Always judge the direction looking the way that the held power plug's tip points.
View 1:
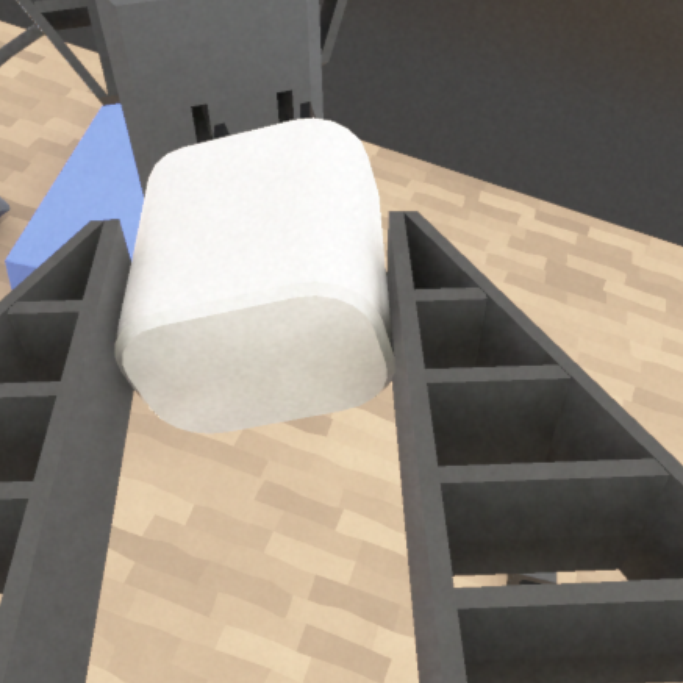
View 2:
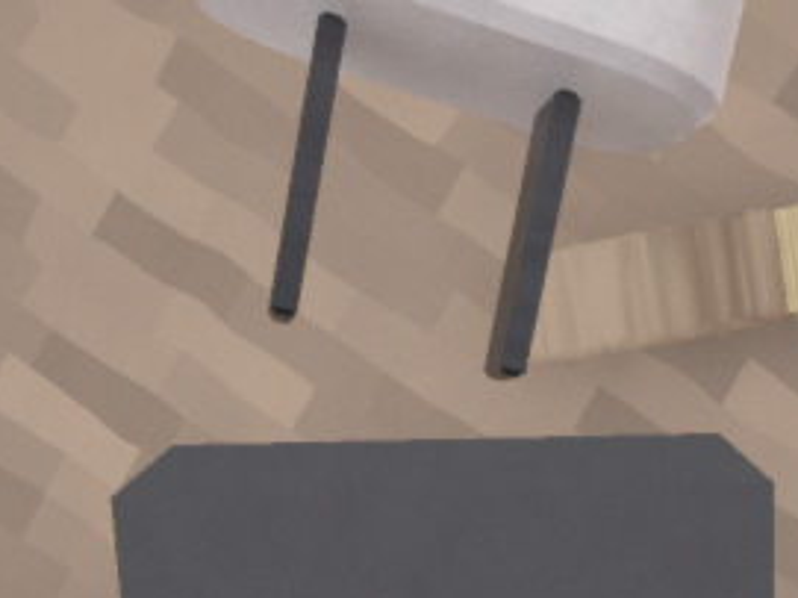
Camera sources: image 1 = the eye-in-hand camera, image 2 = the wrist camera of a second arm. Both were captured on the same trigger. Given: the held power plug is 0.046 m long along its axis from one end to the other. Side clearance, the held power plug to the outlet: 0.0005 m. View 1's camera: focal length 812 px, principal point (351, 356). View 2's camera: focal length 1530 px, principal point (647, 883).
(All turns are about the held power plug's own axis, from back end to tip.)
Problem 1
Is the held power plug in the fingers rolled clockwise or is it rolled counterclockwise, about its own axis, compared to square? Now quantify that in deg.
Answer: 14° counterclockwise
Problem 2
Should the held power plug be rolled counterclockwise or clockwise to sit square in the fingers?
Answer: Clockwise
